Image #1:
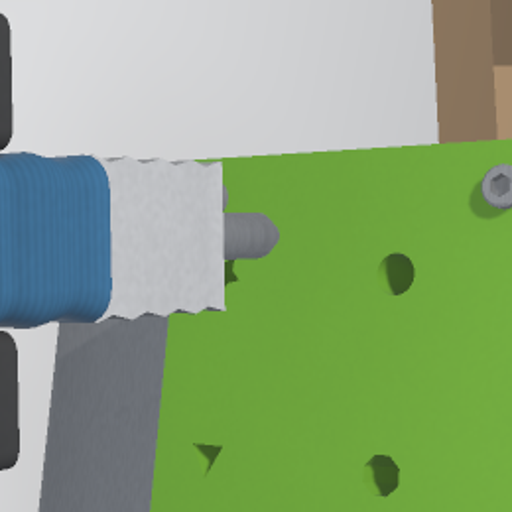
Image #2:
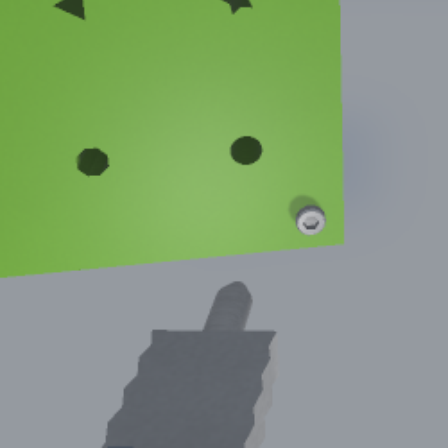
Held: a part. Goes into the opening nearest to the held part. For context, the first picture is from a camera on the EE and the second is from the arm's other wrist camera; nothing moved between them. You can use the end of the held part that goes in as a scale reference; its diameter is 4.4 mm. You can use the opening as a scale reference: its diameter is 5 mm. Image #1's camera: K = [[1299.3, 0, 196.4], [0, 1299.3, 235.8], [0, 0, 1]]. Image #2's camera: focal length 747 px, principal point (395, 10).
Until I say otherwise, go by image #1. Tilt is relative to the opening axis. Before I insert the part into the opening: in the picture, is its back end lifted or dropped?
Dropped

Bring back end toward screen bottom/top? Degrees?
Toward screen top, 10°

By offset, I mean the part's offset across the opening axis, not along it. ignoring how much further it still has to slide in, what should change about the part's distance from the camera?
make it farther

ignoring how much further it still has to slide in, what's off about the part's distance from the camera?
it's too close

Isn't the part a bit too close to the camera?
Yes
